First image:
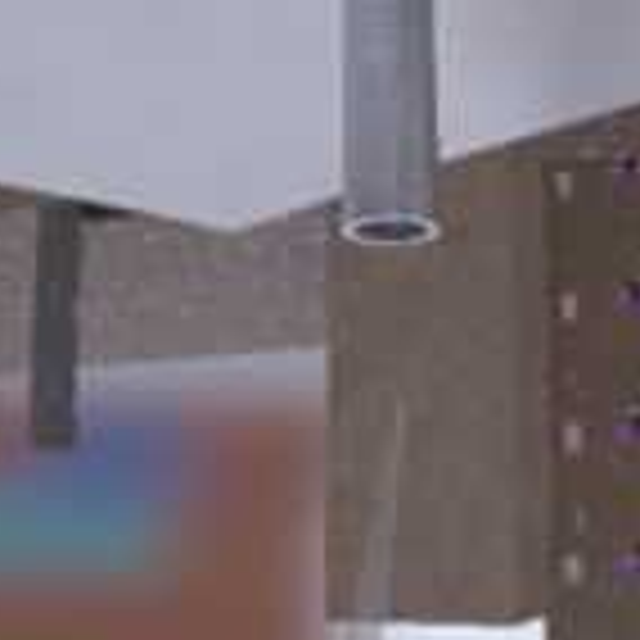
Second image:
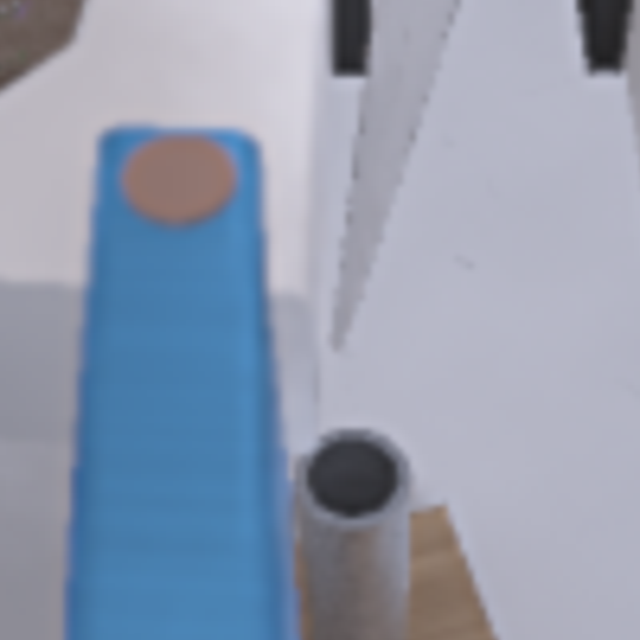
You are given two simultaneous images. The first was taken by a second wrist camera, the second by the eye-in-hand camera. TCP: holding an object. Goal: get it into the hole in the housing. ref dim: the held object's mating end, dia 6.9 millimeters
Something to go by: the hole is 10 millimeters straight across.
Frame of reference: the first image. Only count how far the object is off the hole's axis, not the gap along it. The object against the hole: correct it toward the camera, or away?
toward the camera
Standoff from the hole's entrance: 21.2 mm
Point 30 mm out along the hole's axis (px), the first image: (392, 463)
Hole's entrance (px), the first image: (391, 230)
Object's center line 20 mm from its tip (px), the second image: (364, 226)

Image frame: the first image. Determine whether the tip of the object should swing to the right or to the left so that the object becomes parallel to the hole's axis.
Left

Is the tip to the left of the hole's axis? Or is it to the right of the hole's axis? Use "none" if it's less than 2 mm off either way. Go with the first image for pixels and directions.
none

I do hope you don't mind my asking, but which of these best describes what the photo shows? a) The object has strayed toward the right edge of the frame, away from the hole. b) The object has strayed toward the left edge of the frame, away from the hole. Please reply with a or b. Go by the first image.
a
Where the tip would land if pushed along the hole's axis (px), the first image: (400, 238)
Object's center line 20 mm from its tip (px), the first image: (378, 550)
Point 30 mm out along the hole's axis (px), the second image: (347, 328)
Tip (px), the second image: (336, 345)
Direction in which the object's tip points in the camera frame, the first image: [0.15, -0.99, 0.05]
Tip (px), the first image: (401, 397)
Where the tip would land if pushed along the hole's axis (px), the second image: (341, 447)
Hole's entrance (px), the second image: (352, 477)
